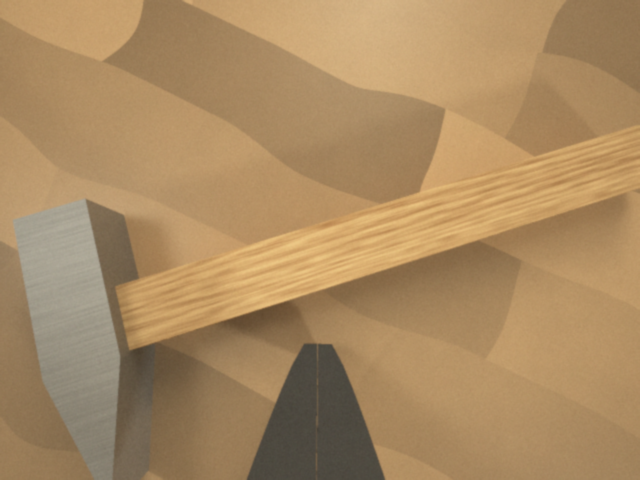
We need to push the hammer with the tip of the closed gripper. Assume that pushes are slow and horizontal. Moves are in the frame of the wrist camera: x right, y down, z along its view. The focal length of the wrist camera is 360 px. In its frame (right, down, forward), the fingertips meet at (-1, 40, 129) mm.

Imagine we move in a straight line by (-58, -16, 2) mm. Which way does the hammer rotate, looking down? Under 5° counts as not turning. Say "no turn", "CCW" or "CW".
CCW
